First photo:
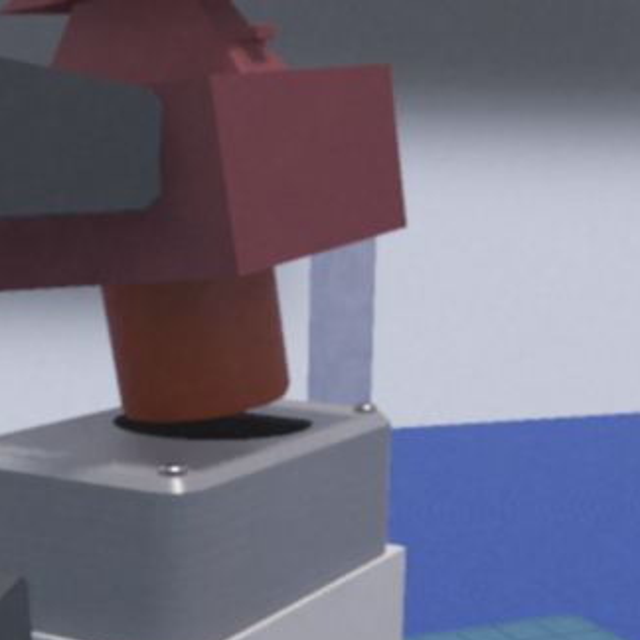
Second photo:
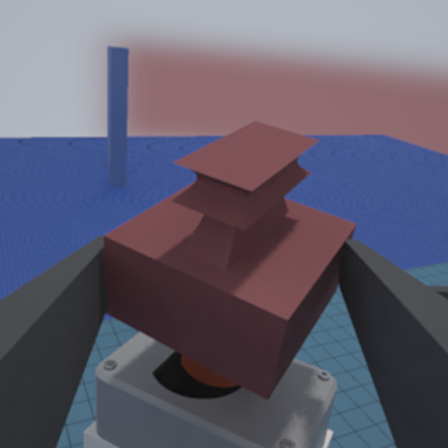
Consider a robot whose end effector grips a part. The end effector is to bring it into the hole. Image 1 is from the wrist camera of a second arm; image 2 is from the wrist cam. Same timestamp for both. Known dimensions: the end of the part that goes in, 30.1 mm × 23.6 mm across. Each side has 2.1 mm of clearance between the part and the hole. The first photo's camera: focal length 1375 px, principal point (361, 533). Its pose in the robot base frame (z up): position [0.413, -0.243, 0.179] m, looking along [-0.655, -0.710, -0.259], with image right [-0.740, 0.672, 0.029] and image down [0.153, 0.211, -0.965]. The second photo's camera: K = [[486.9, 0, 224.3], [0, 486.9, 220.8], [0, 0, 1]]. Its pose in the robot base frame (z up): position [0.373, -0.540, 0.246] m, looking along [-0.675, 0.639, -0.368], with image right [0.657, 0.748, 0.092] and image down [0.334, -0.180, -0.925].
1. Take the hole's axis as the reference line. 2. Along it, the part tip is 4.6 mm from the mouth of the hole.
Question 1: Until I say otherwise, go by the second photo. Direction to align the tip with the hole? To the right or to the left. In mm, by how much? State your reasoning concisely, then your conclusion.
Tip at (220, 355), hole at (200, 363)
Gap along the axis ≈ 4.6 mm
Pushed straight in, it lands at (218, 365)
Its miss has a component of 18.1 px to the right
Scale that way ≈ 2.77 px/mm
Offset = 18.1 / 2.77 = 6.5 mm
Answer: 6.5 mm left
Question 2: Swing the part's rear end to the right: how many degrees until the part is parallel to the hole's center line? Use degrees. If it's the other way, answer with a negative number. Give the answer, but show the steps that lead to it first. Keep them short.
Tip at (220, 355)
50 mm back along its center line: (239, 237)
If it were straight, that would be at (233, 225)
The difference has a component of 6.0 px to the right
At about 3.2 px/mm, that's 6.0 / 3.2 = 1.9 mm
Its rear end leans asin(1.9 / 50) = 2° that way, so its tip points to the left
Answer: -2
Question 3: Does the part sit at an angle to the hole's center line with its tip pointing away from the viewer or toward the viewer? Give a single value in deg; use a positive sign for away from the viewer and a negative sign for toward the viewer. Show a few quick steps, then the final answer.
Tip at (220, 355)
50 mm back along its center line: (239, 237)
If it were straight, that would be at (233, 225)
The difference has a component of 9.1 px toward the viewer
At about 1.24 px/mm, that's 9.1 / 1.24 = 7.3 mm
Its rear end leans asin(7.3 / 50) = 8° that way, so its tip points away from the viewer
Answer: 8
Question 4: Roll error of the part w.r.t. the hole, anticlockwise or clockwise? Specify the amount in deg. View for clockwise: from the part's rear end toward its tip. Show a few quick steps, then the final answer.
Across its tip, its midline runs from (193, 341) to (247, 369)
Matched to the hole, that would run from (193, 341) to (248, 368)
So it's rolled about 1° clockwise
Answer: 1 degree clockwise
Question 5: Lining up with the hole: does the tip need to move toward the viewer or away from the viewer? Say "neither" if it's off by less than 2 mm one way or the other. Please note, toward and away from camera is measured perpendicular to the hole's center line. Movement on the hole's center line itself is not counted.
neither
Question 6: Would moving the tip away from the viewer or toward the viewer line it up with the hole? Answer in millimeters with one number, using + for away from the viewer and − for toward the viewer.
0.2
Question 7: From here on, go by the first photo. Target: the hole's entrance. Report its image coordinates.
(213, 421)
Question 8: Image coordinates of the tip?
(207, 402)
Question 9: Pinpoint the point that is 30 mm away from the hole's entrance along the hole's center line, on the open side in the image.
(213, 253)
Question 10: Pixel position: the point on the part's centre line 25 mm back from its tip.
(185, 259)
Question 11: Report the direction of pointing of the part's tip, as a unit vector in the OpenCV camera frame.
[0.12, 0.95, 0.29]
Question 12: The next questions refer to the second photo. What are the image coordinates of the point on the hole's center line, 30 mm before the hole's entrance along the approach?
(207, 290)
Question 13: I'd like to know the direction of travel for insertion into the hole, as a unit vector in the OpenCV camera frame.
[-0.09, 0.93, 0.37]
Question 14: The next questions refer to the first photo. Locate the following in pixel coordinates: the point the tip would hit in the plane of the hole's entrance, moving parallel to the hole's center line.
(207, 427)
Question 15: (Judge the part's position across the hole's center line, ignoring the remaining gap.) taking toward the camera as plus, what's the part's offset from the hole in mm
+6.4 mm
